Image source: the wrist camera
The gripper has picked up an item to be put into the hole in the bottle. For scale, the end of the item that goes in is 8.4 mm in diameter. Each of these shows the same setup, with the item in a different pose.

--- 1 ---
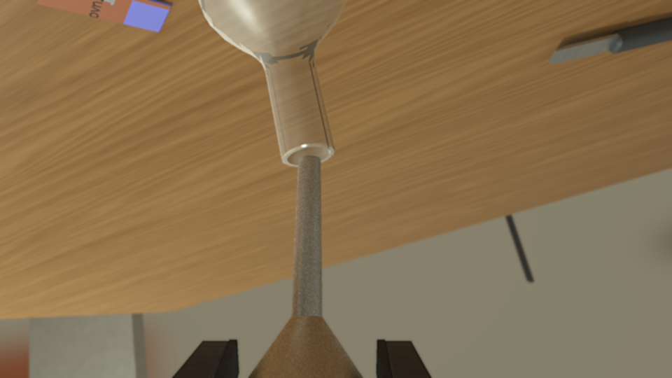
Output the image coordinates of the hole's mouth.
[308, 156]

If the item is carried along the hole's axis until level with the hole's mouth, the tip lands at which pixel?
[308, 151]

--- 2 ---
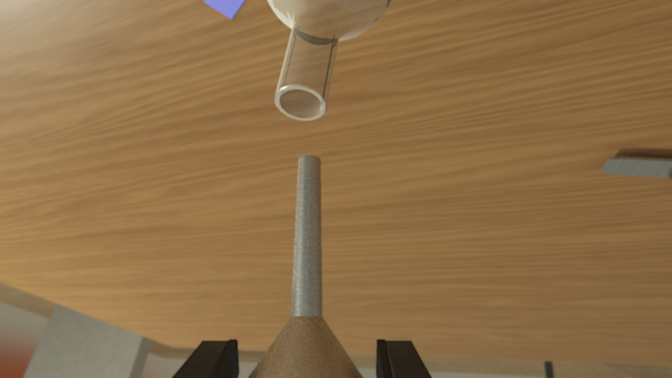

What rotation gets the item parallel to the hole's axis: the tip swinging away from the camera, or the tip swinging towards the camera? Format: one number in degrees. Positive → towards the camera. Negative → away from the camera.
-11

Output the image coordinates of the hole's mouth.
[300, 104]

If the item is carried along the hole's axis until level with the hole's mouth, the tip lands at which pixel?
[318, 112]

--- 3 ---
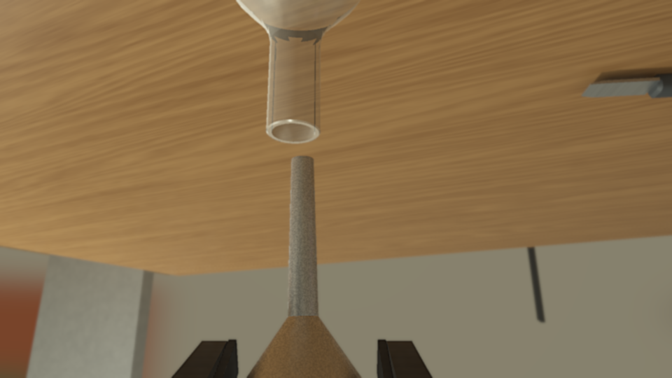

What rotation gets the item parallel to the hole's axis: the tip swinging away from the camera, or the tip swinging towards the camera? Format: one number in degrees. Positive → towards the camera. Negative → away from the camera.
0

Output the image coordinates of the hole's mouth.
[293, 133]

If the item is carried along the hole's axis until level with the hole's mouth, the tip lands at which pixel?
[303, 130]

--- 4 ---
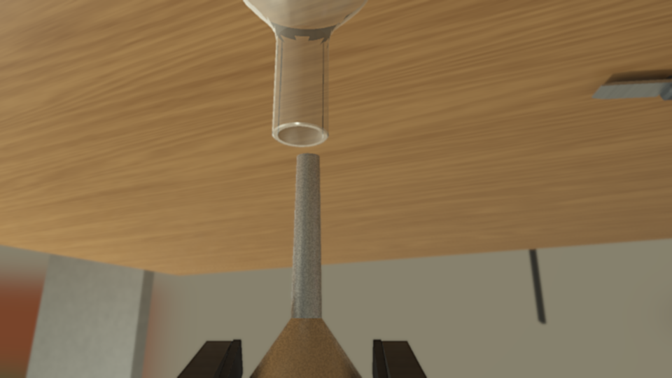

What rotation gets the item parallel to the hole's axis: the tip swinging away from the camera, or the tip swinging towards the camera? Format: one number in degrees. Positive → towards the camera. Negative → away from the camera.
-3

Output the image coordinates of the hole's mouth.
[300, 136]

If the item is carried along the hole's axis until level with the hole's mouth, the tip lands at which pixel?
[308, 136]

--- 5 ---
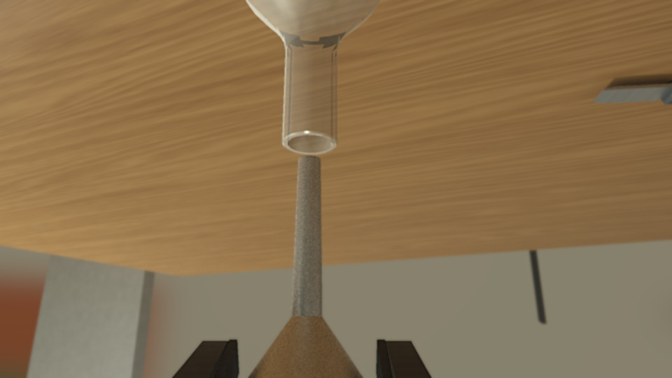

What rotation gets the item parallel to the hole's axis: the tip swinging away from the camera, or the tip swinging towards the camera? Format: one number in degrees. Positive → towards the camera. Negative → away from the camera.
0

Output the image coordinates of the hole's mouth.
[309, 144]

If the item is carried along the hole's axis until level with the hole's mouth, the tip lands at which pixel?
[309, 144]

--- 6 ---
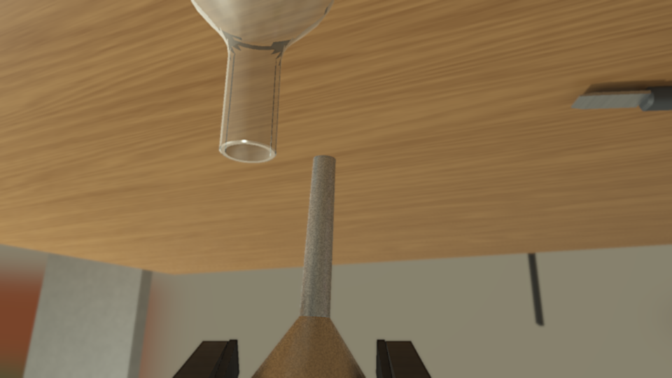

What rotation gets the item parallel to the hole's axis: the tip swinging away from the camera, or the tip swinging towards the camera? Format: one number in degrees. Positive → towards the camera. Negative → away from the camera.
-1

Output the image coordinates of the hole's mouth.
[248, 153]

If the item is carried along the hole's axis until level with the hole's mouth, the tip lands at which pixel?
[324, 155]

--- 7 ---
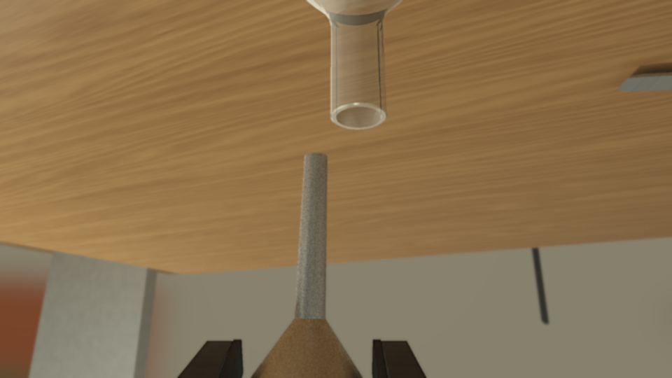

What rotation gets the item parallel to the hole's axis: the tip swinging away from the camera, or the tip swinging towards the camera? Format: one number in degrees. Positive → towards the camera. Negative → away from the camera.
-4

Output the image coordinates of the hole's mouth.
[358, 117]

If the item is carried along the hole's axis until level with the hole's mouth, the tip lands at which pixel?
[316, 119]

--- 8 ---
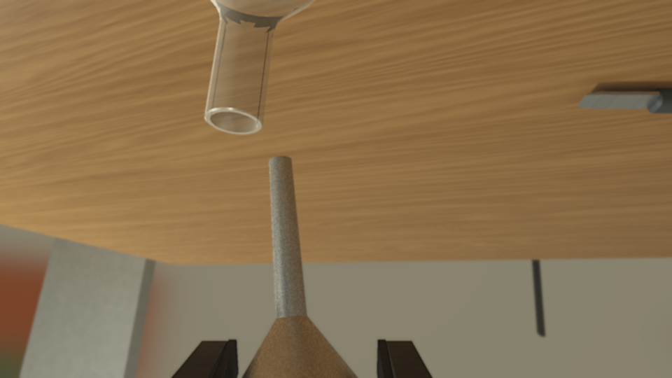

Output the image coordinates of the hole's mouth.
[233, 122]

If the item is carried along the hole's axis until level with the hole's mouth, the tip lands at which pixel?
[283, 135]
